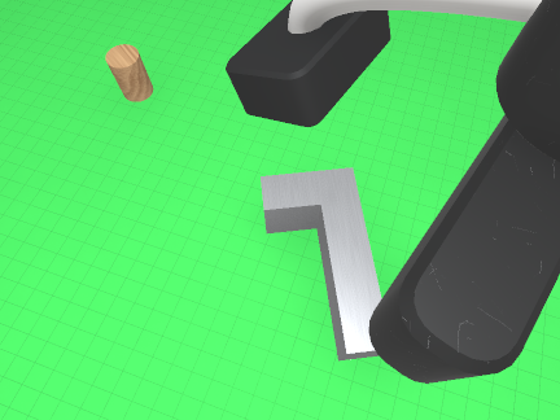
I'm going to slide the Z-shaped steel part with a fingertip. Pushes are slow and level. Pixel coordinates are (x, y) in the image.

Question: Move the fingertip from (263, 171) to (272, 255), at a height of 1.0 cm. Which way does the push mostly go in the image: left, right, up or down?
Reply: down

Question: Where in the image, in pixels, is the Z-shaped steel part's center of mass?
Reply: (345, 261)

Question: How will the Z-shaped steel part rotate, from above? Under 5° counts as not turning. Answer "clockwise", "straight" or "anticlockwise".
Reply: anticlockwise
